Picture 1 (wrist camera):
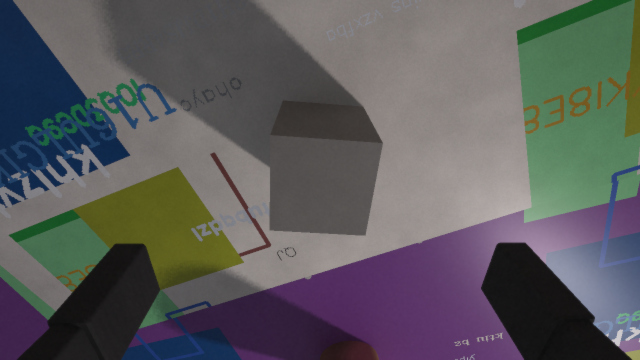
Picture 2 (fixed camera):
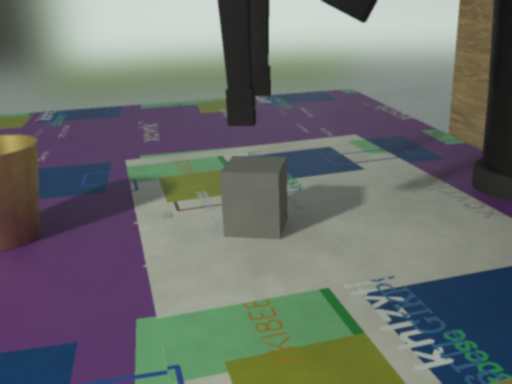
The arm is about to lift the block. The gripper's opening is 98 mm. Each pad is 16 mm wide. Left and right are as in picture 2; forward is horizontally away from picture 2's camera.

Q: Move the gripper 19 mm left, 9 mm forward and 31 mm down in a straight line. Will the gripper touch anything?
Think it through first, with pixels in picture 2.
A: Path of the gripper's tip: (251, 108) to (230, 145)
Height above the table: 100 mm to 69 mm
Nothing is in the way.
Answer: No
